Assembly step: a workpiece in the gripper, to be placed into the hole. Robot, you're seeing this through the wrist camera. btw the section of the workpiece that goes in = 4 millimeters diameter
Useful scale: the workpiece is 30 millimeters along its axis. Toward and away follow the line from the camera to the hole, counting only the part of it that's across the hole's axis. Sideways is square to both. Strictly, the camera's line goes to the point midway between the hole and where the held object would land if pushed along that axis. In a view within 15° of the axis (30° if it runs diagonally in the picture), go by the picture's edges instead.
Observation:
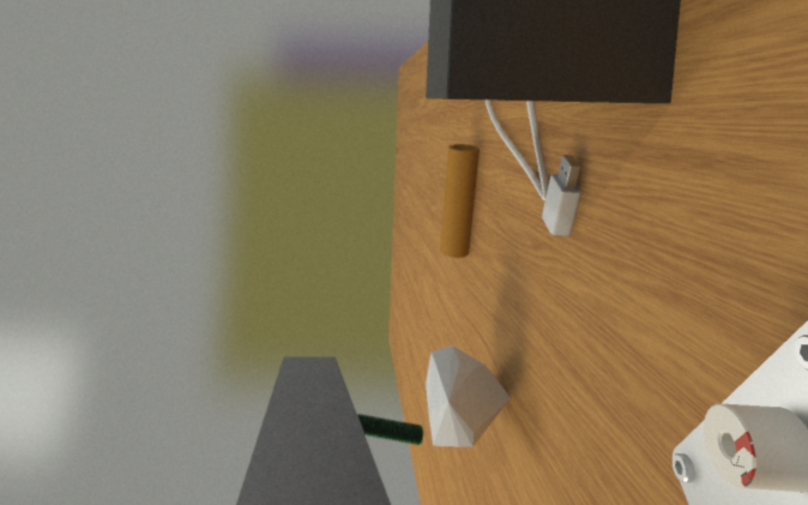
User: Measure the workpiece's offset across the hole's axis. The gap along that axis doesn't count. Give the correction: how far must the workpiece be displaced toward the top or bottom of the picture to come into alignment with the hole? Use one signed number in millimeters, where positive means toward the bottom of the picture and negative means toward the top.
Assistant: -2 mm
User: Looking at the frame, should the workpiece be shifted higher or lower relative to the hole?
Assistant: Higher
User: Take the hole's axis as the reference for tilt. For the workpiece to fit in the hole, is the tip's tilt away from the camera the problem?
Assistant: Yes
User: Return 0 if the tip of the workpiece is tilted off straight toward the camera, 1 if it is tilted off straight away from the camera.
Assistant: 1
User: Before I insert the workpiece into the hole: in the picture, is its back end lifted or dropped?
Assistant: Lifted
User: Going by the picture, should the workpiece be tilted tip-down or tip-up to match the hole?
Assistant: tip-up
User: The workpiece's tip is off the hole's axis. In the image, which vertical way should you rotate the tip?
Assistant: Up
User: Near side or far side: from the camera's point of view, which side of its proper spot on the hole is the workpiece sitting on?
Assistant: Near side
